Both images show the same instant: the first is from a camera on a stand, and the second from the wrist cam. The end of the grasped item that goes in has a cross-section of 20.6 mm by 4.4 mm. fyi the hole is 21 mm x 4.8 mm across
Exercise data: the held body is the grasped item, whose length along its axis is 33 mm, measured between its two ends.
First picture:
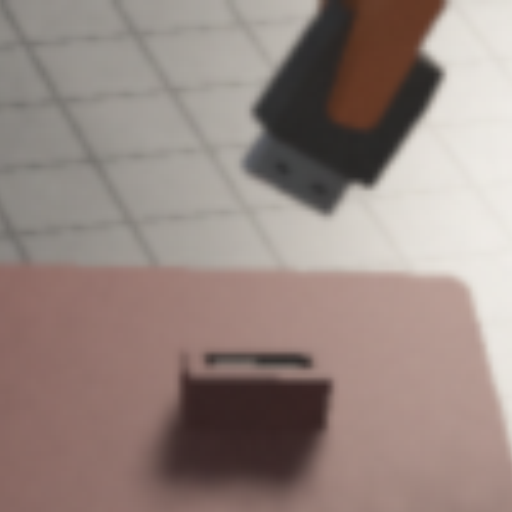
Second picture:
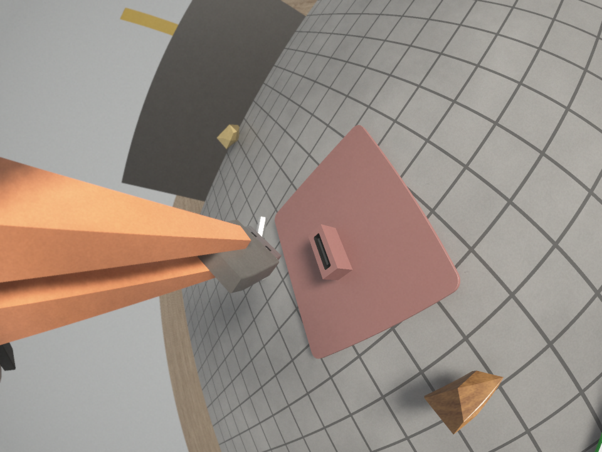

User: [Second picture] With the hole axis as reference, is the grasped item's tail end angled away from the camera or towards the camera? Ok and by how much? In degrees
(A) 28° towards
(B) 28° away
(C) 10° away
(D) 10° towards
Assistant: A
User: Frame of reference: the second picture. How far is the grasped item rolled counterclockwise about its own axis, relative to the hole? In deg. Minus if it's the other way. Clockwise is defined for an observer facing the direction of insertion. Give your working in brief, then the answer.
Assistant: Across its tip, its midline runs from [247, 228] to [279, 259]
Matched to the hole, that would run from [250, 224] to [276, 262]
So it's rolled about 13° counterclockwise
Answer: +13
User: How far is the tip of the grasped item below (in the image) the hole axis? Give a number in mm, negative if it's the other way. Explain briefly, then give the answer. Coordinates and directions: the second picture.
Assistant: Tip at [263, 243], hole at [321, 251]
Gap along the axis ≈ 36.0 mm
Pushed straight in, it lands at [321, 252]
Its miss has a component of 1.8 px down in the image
Scale that way ≈ 1.89 px/mm
Offset = 1.8 / 1.89 = 1.0 mm
Answer: +1.0
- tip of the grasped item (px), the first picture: [284, 191]
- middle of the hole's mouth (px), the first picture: [258, 360]
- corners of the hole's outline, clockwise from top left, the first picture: [202, 352], [311, 354], [314, 368], [205, 366]
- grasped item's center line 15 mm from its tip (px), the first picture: [331, 121]
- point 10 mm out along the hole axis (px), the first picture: [264, 314]
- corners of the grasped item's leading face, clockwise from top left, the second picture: [250, 224], [282, 255], [276, 262], [245, 231]
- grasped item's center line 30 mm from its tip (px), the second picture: [218, 259]
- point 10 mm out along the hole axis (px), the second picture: [307, 248]
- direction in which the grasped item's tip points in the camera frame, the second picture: [0.41, -0.16, 0.90]
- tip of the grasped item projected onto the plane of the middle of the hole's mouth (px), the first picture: [262, 362]
